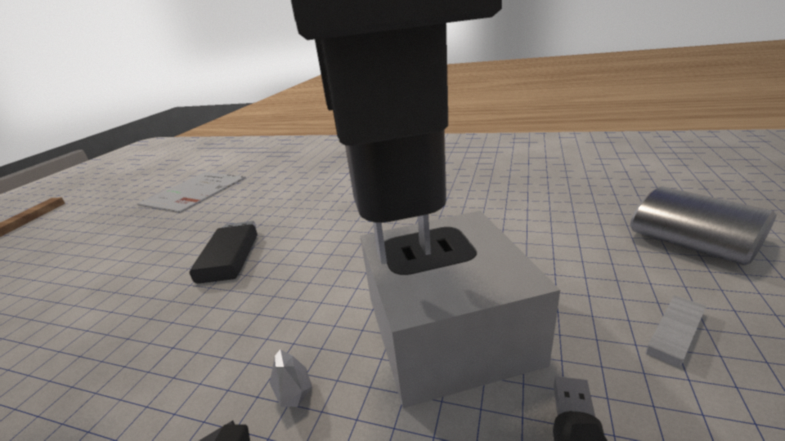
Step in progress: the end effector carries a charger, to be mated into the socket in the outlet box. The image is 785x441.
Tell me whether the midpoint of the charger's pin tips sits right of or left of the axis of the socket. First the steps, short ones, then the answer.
Bottom at [403, 254], socket at [427, 248]
Gap along the axis ≈ 9.7 mm
Pushed straight in, it lands at [406, 281]
Its miss has a component of 23.3 px left
Scale that way ≈ 3.17 px/mm
Offset = 23.3 / 3.17 = 7.4 mm
Answer: left

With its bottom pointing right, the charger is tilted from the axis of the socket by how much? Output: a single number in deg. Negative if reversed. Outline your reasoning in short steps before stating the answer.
Bottom at [403, 254]
30 mm back along its center line: [393, 154]
If it were straight, that would be at [392, 153]
The difference has a component of 1.0 px right
At about 4.06 px/mm, that's 1.0 / 4.06 = 0.2 mm
Its top leans asin(0.2 / 30) = 0° that way
Answer: 0

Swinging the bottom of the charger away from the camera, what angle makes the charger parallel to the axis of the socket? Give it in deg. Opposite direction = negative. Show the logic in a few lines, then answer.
Bottom at [403, 254]
30 mm back along its center line: [393, 154]
If it were straight, that would be at [392, 153]
The difference has a component of 1.0 px towards the camera
At about 1.34 px/mm, that's 1.0 / 1.34 = 0.7 mm
Its top leans asin(0.7 / 30) = 1° that way, so its bottom points away from the camera
Answer: -1

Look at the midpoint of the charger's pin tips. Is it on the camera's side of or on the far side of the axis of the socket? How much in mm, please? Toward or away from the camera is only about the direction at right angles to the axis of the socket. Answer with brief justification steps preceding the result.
Bottom at [403, 254], socket at [427, 248]
Gap along the axis ≈ 9.7 mm
Pushed straight in, it lands at [406, 281]
Its miss has a component of 30.4 px towards the camera
Scale that way ≈ 1.83 px/mm
Offset = 30.4 / 1.83 = 16.6 mm
Answer: camera's side, 16.6 mm

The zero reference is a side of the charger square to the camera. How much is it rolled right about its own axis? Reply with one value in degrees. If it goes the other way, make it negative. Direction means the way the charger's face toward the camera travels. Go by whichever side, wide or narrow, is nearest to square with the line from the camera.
11

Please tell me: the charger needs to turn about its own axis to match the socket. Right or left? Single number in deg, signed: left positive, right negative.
-1

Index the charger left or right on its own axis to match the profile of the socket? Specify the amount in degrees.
right, 1 degree

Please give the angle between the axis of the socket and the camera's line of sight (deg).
57 degrees

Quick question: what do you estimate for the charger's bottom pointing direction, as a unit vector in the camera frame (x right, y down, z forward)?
[0.09, 0.85, 0.52]
